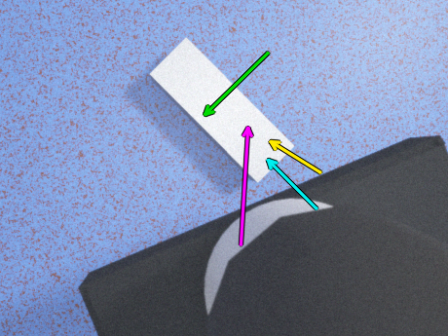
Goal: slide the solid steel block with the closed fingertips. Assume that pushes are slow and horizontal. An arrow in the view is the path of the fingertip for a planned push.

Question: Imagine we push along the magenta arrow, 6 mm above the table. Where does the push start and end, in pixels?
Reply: From (240, 244) to (248, 127)

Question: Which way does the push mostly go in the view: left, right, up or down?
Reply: up

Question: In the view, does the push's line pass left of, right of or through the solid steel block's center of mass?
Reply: Right of it

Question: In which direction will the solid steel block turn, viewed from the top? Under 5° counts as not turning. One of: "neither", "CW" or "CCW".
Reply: CCW
